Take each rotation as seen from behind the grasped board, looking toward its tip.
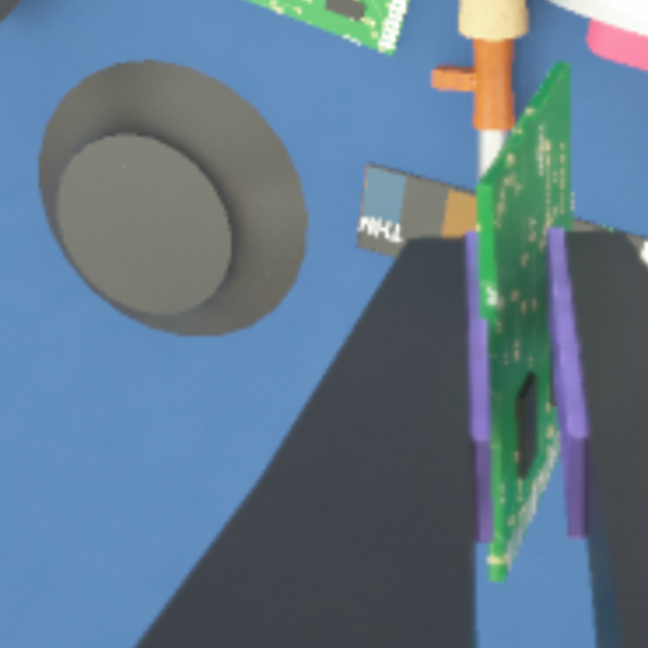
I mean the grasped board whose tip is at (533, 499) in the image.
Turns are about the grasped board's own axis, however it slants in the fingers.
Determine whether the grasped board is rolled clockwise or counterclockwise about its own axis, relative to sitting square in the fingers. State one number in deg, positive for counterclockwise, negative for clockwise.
-18
